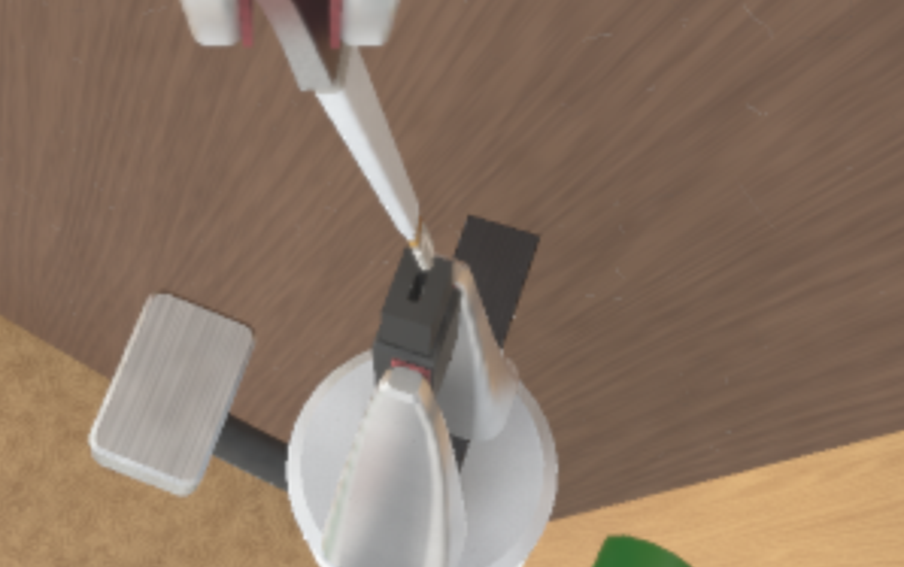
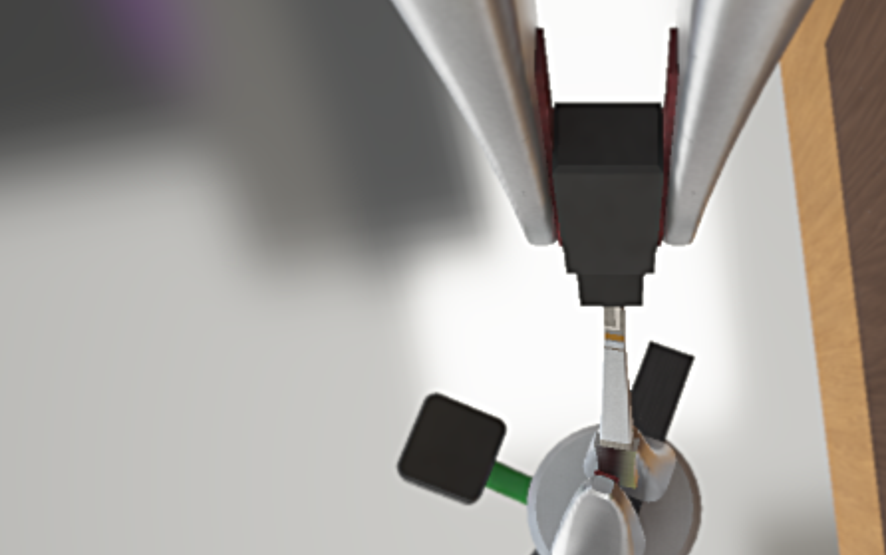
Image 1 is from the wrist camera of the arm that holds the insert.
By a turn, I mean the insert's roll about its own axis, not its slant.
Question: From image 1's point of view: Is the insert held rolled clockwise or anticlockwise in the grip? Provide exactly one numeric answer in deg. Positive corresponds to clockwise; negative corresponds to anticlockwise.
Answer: 10.1
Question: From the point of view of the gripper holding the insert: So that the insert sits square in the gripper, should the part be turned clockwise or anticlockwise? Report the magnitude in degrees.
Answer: 10.1° anticlockwise
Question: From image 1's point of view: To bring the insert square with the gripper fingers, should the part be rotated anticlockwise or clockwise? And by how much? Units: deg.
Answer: 10.1° anticlockwise
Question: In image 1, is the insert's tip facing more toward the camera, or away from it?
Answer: away
